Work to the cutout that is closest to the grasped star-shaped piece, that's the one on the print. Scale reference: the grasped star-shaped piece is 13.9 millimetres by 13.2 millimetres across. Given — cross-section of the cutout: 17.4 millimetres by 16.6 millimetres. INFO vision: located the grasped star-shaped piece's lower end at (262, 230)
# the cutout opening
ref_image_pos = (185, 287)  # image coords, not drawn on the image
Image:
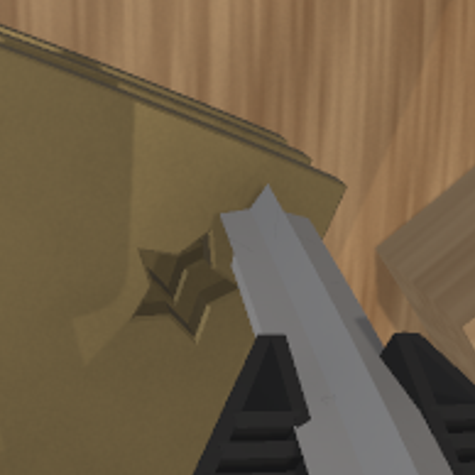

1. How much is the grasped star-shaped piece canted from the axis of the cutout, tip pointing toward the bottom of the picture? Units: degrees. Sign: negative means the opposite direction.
-1.5
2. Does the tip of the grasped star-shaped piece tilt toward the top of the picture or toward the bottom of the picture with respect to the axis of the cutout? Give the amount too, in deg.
up, 1.5°
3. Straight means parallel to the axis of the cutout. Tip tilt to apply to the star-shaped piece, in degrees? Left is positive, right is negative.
+7.4°
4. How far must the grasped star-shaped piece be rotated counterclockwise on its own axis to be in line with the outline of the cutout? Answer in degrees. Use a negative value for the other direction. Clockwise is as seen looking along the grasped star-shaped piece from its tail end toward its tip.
-19.9
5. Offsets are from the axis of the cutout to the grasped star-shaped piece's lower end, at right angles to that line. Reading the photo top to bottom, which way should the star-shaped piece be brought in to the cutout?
Toward the bottom
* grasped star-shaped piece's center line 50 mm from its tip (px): (331, 384)
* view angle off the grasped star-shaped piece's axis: 21.3°
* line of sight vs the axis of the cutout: 24.7°
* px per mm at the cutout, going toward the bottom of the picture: 6.1
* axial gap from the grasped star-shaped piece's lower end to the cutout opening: 3.5 mm
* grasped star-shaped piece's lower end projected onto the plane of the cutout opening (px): (256, 223)
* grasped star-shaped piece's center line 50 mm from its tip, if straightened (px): (389, 375)
